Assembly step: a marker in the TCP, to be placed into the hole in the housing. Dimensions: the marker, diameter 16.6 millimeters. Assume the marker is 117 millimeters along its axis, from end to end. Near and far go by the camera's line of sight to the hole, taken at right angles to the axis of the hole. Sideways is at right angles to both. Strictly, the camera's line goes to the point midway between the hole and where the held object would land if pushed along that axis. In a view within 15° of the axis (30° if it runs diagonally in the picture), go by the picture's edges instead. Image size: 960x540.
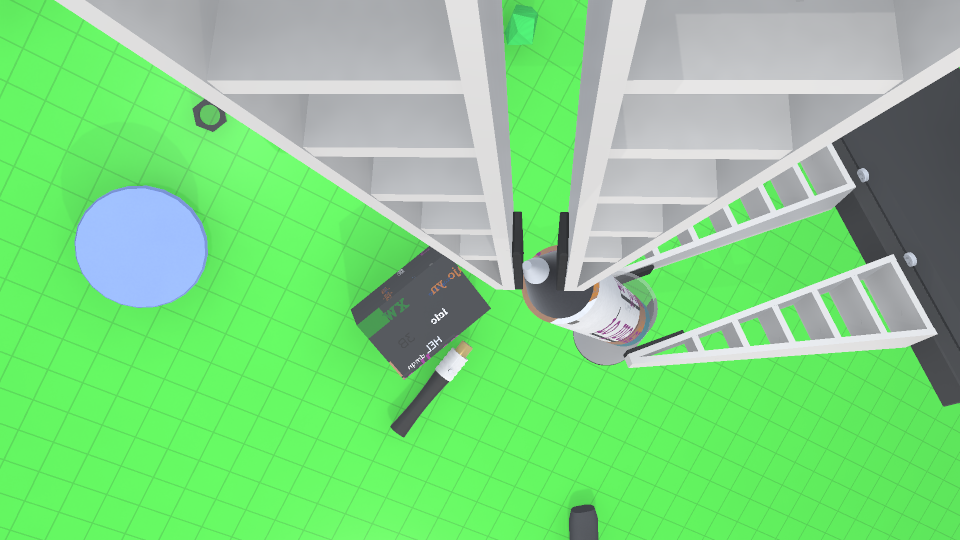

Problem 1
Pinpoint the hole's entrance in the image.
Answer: [620, 306]
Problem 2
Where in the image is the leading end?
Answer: [623, 320]
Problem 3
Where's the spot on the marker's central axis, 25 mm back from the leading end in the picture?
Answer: [610, 313]
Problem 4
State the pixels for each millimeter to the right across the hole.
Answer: 3.1
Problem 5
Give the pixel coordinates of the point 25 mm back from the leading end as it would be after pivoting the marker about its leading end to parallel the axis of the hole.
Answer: [636, 299]
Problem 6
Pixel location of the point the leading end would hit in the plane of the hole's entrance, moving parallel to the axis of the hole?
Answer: [620, 325]
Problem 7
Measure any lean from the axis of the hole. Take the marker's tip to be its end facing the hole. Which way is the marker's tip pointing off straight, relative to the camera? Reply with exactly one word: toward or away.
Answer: away
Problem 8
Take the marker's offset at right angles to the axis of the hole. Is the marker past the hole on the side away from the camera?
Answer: No
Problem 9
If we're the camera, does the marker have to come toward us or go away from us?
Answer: away from us
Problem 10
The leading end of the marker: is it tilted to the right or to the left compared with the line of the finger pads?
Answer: right
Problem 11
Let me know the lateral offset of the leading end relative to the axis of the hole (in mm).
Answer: 6
